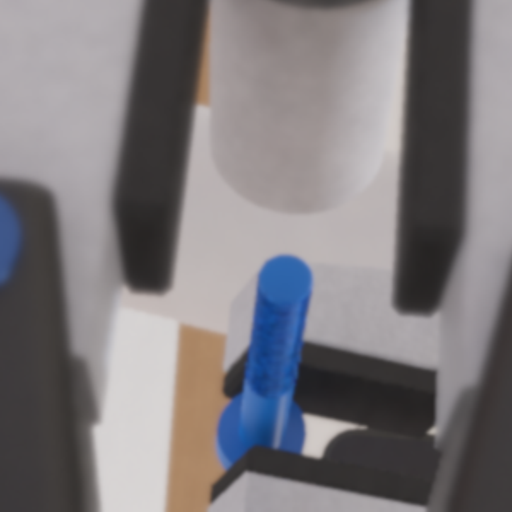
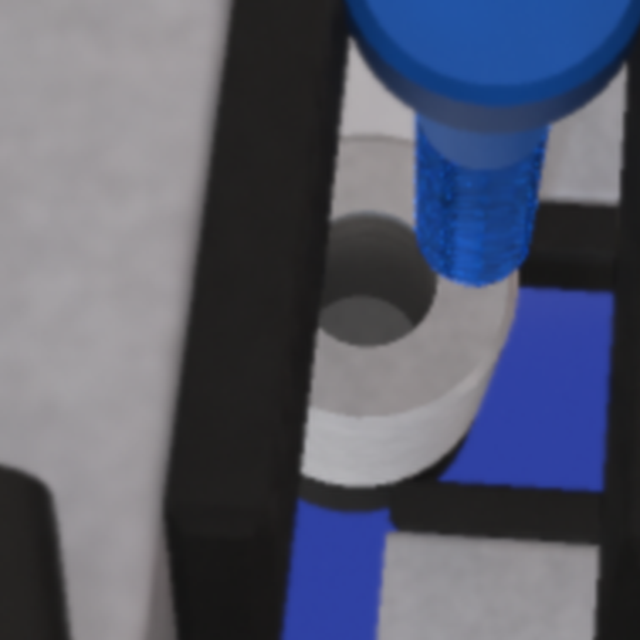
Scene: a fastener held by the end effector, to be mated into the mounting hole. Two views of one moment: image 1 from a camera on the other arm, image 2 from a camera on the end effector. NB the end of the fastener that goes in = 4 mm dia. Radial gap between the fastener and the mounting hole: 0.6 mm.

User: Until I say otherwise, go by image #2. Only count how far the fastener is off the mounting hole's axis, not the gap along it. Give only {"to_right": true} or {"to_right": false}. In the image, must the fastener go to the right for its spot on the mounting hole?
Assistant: {"to_right": false}
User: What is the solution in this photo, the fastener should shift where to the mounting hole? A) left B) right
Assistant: A
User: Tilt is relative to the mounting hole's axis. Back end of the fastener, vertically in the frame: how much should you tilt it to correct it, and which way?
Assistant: 2°, down
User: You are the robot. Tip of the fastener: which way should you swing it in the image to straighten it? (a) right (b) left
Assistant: b
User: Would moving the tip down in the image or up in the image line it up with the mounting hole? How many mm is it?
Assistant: 0 mm
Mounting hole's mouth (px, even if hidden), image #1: x=296, y=143
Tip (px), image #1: x=286, y=277
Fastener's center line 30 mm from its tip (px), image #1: x=260, y=439
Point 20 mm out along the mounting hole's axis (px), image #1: x=283, y=292
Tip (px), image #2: x=474, y=231
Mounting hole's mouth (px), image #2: x=368, y=278
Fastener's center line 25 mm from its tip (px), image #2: x=491, y=22
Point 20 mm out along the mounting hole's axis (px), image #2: x=378, y=168
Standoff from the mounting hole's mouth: 12 mm
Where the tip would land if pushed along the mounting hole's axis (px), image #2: x=458, y=289
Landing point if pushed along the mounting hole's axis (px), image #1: x=294, y=187
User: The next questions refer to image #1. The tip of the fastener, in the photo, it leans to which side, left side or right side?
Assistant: right
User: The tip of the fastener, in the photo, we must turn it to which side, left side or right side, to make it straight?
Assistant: left
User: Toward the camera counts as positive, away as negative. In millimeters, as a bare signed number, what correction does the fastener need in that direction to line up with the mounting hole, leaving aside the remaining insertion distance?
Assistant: -3
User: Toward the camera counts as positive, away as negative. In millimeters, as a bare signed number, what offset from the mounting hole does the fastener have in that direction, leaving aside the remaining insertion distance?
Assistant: 3
